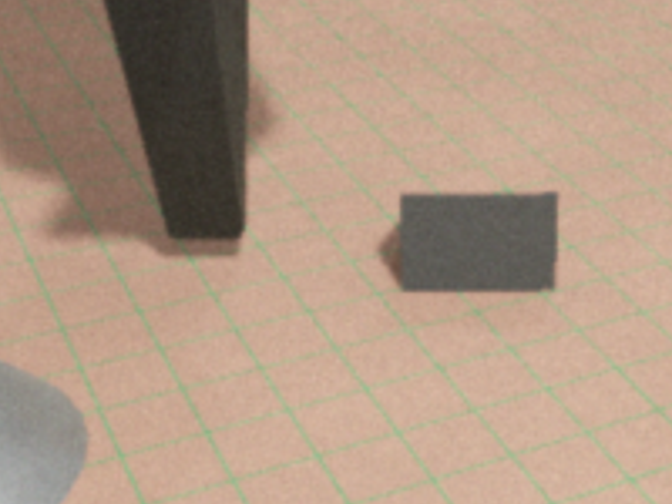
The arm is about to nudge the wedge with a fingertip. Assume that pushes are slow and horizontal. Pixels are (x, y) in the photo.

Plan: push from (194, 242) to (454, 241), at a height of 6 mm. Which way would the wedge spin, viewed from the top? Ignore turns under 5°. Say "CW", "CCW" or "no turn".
no turn
